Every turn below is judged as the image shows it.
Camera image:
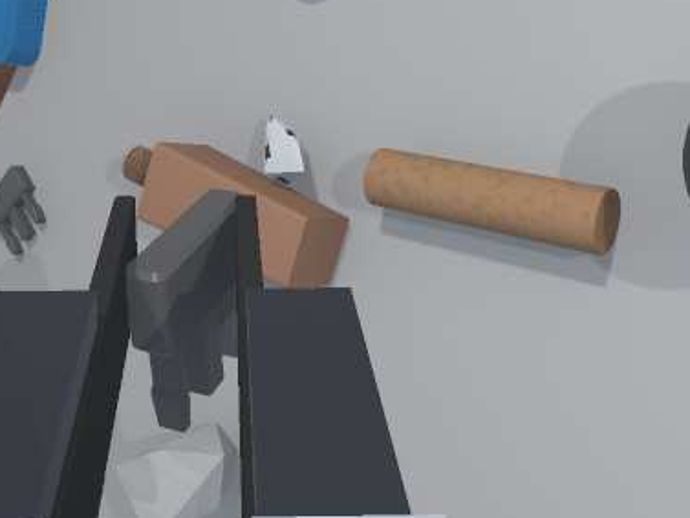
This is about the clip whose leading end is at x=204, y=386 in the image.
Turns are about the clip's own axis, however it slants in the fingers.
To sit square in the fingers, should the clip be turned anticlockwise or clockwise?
anticlockwise
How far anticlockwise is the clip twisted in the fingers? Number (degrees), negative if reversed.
-27
